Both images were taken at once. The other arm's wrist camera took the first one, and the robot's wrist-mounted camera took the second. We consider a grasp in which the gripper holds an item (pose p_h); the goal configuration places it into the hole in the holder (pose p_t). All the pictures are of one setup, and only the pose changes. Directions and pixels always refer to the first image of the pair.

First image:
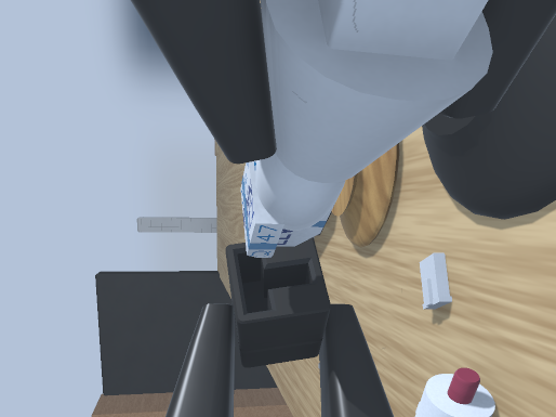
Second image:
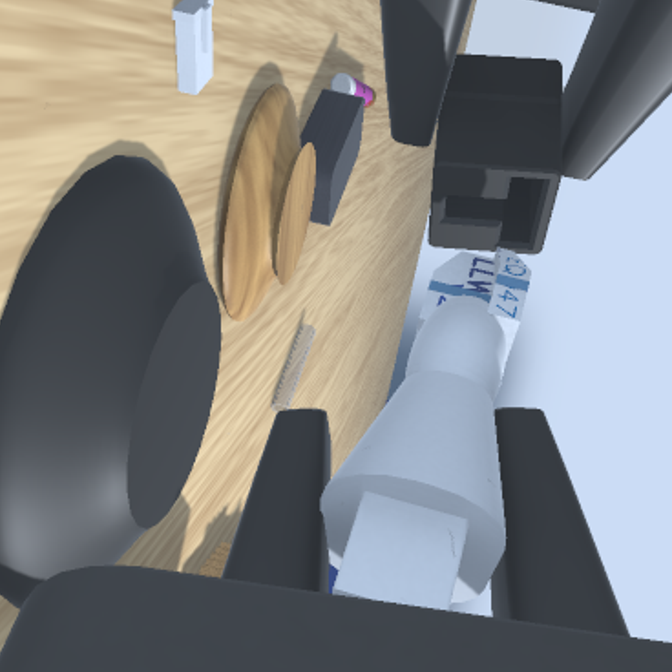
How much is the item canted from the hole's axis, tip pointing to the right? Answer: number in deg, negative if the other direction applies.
-10

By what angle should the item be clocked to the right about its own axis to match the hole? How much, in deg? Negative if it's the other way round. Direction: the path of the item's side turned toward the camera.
+4

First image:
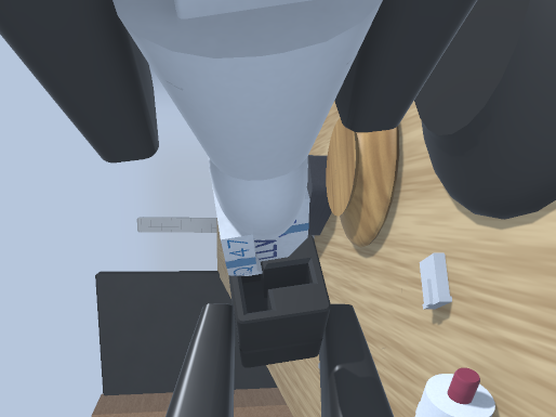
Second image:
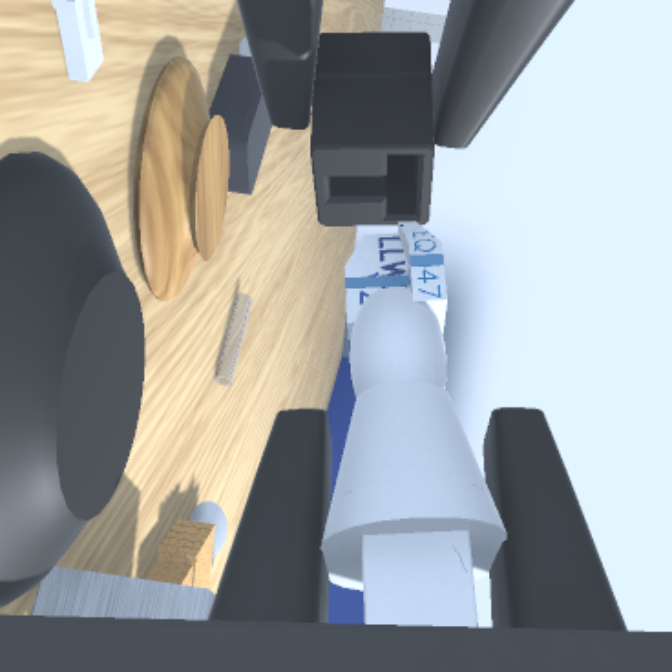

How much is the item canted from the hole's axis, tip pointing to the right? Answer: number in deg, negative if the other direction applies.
+3

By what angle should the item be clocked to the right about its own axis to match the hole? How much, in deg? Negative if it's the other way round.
0

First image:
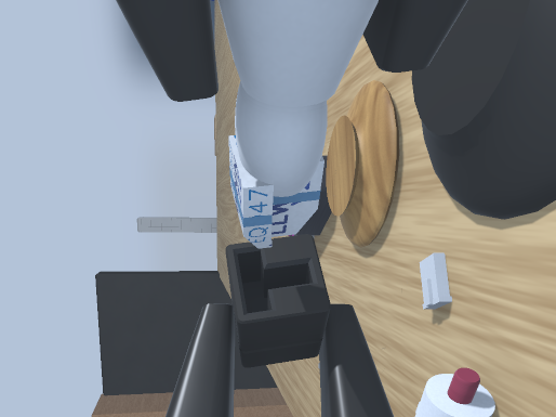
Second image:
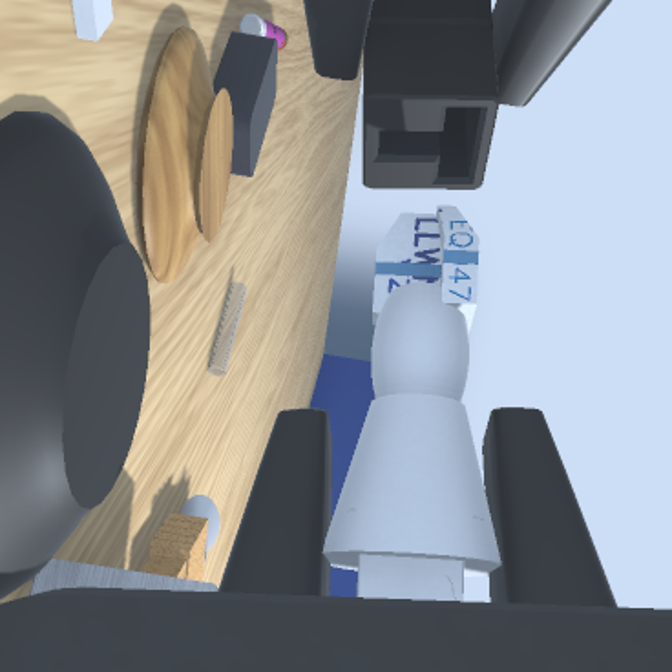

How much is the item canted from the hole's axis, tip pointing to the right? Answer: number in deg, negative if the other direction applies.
-1

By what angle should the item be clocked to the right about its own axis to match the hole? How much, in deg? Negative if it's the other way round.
-2
